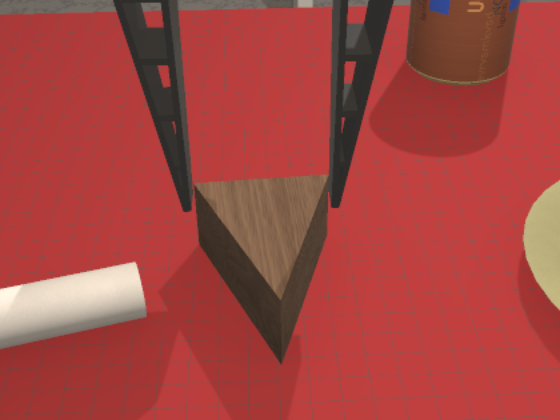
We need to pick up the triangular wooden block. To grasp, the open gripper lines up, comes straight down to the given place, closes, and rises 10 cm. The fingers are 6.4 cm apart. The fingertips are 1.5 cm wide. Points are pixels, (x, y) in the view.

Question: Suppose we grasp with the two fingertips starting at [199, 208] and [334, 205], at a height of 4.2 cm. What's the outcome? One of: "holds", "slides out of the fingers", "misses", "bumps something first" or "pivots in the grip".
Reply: misses
